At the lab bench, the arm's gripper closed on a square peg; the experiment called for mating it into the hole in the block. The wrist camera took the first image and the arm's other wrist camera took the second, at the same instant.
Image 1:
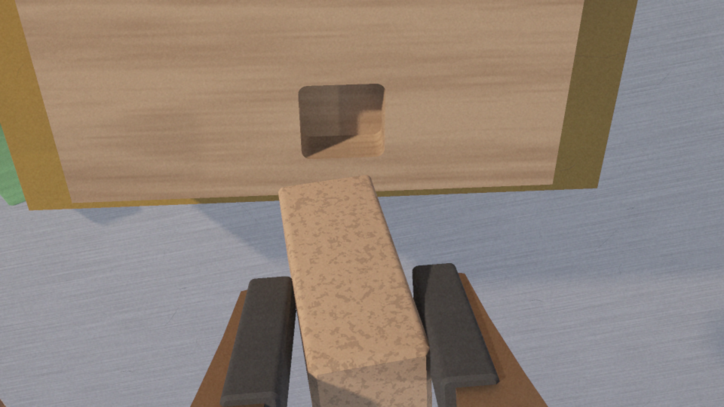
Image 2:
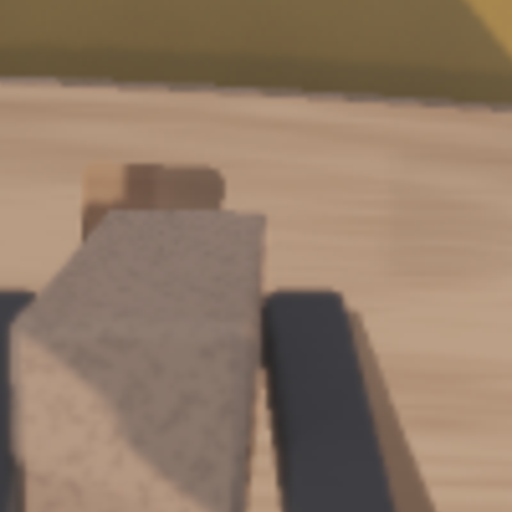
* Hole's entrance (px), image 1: x=342, y=122
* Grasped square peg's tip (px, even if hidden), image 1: x=327, y=216
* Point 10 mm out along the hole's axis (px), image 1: x=344, y=147
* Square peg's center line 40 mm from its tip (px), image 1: x=366, y=372
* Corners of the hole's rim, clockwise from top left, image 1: x=297, y=86, x=385, y=83, x=384, y=156, x=301, y=159
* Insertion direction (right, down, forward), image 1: [-0.06, -0.60, 0.79]
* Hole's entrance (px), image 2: x=150, y=235
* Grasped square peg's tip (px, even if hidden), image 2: x=188, y=287
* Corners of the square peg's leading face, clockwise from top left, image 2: x=117, y=216, x=260, y=219, x=257, y=357, x=118, y=353
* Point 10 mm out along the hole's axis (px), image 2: x=150, y=248
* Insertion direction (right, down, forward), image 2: [0.00, -0.18, 0.98]
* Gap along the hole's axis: 33 mm
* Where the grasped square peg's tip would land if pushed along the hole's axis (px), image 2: x=181, y=238
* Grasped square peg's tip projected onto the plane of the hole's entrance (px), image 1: x=324, y=122

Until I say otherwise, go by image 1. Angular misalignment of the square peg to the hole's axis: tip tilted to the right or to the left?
Left

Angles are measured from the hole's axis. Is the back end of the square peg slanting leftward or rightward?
It slants rightward.

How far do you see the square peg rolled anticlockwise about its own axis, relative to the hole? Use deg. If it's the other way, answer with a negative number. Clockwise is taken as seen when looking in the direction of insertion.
3

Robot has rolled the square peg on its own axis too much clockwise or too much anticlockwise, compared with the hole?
anticlockwise

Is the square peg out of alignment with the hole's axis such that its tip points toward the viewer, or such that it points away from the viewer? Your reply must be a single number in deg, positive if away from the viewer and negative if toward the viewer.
3

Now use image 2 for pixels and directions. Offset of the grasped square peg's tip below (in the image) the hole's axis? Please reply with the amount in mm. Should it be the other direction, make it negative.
0
